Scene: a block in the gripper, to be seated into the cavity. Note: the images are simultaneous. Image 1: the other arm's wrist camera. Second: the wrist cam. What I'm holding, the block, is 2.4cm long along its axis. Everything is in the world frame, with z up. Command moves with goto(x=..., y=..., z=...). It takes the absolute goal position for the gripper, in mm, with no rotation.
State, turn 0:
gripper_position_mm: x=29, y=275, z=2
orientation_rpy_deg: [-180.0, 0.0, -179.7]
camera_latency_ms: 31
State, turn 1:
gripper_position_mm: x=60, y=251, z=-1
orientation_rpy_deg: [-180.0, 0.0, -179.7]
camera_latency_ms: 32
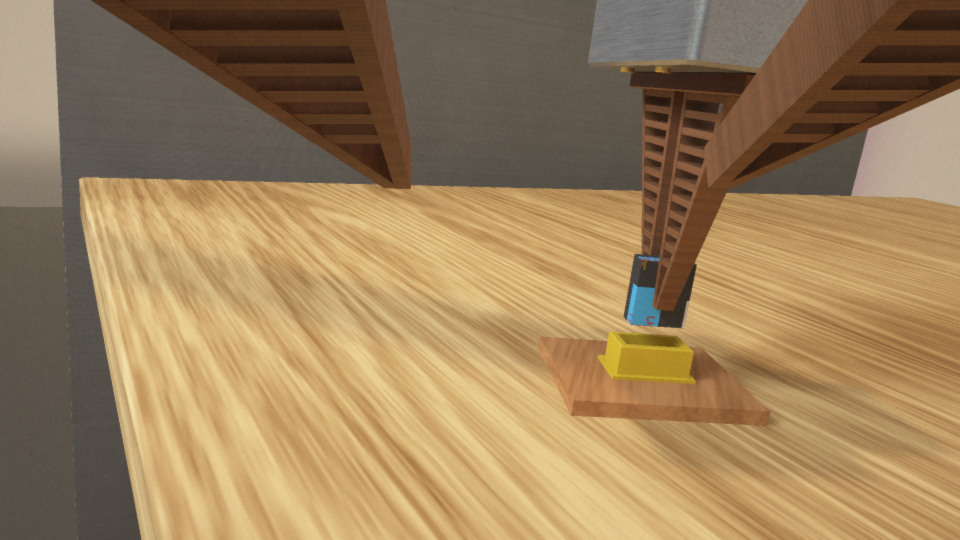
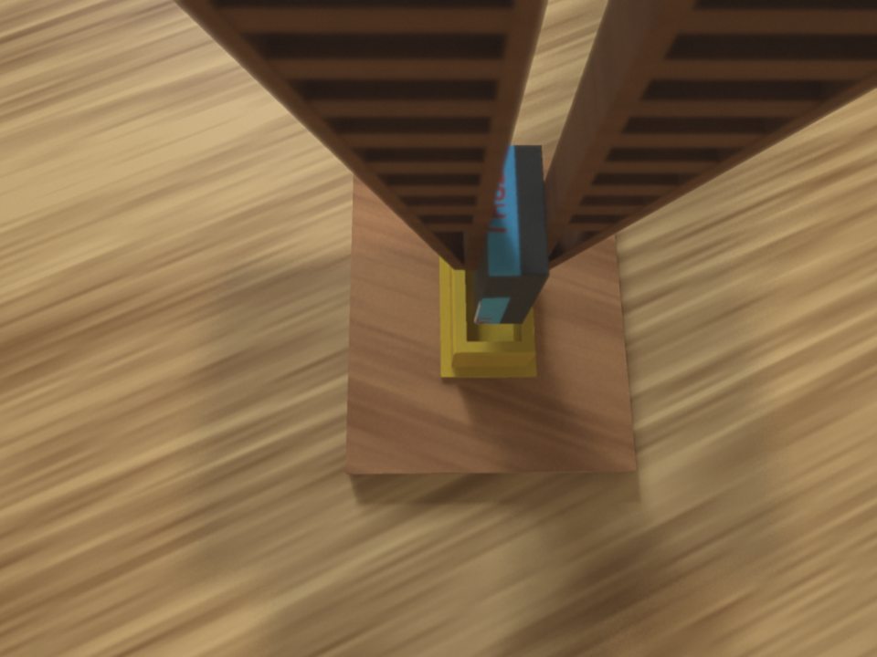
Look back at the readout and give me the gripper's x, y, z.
x=60, y=251, z=-1
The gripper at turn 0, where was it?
x=29, y=275, z=2
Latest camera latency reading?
32 ms
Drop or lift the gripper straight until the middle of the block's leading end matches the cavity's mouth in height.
goto(x=60, y=251, z=-8)
